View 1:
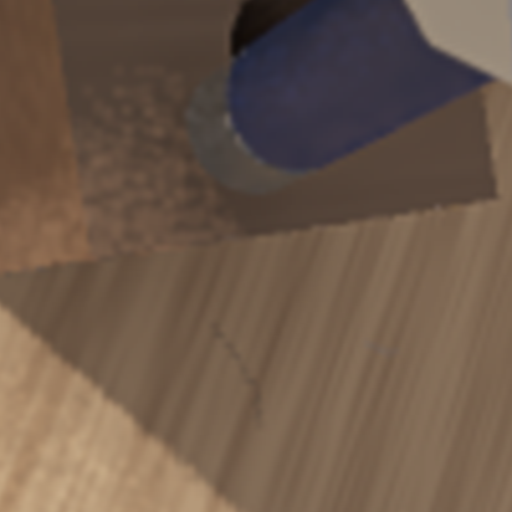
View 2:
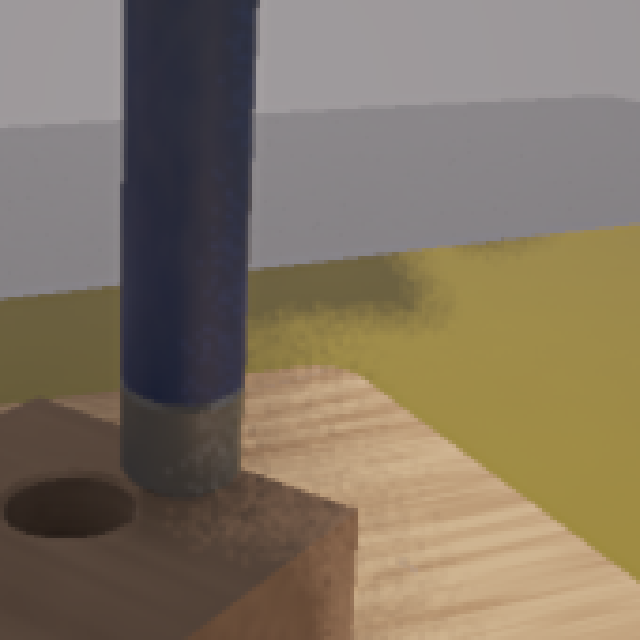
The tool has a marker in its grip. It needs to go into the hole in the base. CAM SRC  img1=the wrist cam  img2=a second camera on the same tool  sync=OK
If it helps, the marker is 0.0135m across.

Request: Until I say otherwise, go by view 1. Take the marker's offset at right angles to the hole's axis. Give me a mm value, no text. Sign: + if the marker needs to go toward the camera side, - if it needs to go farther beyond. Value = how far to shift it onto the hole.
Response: -10.3
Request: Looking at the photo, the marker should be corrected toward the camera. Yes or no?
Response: No
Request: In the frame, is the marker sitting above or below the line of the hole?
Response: Below
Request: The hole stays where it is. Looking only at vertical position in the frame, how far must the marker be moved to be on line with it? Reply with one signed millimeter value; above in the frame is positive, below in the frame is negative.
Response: +6.6 mm
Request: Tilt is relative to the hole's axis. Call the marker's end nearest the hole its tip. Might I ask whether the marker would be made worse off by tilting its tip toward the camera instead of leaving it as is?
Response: No
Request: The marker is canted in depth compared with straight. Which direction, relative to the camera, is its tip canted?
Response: Away from the camera
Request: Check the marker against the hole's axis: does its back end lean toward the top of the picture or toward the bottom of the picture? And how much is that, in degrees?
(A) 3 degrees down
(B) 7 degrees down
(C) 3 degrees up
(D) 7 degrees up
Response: D
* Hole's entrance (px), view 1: (296, 49)
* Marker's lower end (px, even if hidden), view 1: (248, 130)
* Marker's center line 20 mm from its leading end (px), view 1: (329, 81)
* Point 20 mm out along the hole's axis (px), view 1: (395, 16)
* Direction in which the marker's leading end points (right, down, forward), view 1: [-0.55, 0.19, 0.81]
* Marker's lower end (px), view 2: (181, 467)
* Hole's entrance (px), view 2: (70, 502)
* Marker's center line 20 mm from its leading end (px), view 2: (184, 304)
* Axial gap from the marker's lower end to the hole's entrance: 3.7 mm
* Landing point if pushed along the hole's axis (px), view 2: (180, 498)
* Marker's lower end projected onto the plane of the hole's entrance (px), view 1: (231, 135)
